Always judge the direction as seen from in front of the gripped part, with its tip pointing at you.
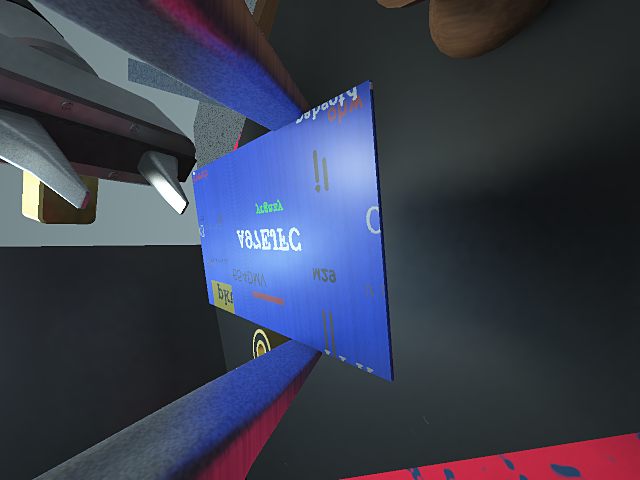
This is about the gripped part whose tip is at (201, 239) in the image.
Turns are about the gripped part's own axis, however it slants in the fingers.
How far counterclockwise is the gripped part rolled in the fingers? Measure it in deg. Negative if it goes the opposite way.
-8

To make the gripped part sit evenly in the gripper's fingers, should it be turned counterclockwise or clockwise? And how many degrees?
8° counterclockwise
